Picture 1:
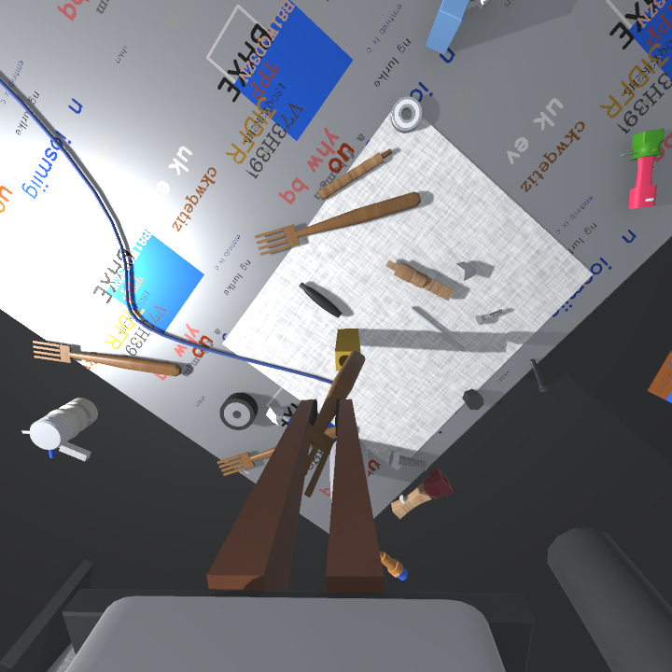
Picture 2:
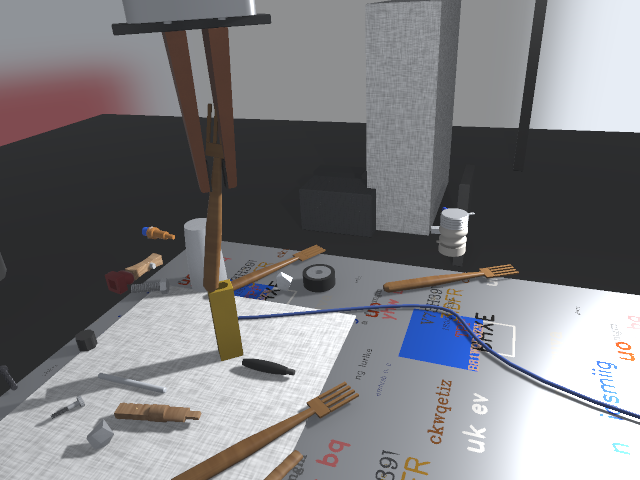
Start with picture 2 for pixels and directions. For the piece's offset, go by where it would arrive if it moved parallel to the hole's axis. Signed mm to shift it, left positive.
-7.8 mm
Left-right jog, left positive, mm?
-7.8 mm
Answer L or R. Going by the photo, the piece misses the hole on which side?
L
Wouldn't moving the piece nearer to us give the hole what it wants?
No
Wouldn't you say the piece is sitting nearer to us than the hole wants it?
Yes
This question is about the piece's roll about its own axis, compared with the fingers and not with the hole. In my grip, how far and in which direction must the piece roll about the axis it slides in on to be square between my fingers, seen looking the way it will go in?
31° counterclockwise
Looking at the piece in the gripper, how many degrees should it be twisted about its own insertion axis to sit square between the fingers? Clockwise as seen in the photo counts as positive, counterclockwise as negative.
-31°
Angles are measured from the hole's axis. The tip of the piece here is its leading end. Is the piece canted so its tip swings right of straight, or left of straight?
Left
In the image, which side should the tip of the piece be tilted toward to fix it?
Right
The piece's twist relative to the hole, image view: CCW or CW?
CW
